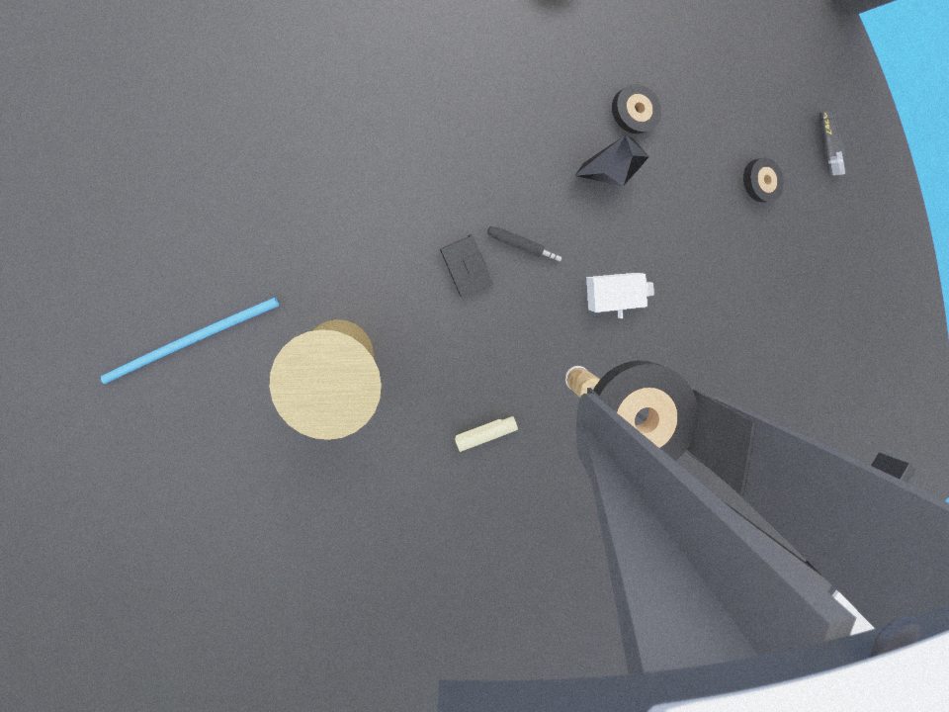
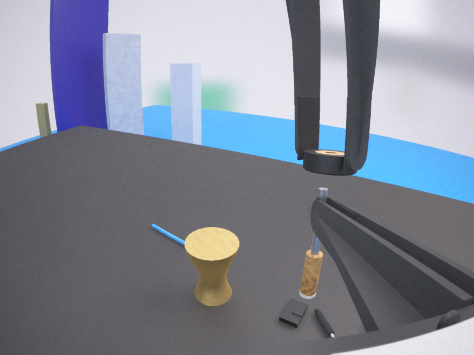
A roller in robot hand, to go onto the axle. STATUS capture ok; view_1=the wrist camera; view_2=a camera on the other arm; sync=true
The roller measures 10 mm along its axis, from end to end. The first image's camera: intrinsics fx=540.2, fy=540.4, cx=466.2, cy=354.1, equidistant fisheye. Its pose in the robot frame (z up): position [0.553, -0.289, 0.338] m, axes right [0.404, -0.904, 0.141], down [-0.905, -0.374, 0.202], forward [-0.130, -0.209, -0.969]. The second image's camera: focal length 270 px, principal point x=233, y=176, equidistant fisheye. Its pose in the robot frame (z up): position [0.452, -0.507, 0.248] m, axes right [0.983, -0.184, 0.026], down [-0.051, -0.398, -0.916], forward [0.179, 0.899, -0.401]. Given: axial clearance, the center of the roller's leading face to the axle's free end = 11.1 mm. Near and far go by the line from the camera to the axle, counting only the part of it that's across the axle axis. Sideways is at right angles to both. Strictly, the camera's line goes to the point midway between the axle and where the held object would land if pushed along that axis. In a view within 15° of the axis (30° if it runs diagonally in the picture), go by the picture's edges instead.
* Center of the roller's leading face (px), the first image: x=637, y=412
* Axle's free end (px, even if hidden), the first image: x=624, y=417
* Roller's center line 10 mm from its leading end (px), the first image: x=646, y=419
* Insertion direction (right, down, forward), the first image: [0.00, -0.12, 0.99]
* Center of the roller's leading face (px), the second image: x=329, y=170
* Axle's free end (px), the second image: x=323, y=188
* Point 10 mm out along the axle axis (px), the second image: x=325, y=172
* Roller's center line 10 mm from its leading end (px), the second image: x=331, y=153
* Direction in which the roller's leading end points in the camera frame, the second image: [-0.01, 0.98, 0.22]
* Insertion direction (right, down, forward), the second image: [-0.01, 0.97, 0.25]
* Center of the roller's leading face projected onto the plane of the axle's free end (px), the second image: x=328, y=187
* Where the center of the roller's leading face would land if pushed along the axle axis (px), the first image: x=626, y=405

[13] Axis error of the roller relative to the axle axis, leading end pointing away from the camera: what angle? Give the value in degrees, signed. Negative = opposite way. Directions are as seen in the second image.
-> -2

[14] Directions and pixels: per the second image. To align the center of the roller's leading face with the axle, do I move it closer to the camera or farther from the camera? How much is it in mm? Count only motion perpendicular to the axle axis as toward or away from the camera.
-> 3.1 mm closer

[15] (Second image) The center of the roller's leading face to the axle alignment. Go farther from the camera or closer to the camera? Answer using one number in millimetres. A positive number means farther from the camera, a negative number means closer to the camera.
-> -3.1
